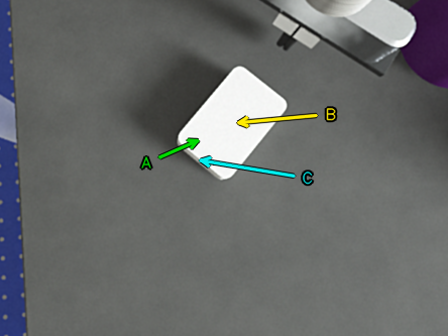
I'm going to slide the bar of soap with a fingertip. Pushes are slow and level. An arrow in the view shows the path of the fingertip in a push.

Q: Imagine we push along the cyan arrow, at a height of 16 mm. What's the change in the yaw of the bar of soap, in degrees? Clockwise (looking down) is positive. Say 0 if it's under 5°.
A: 33
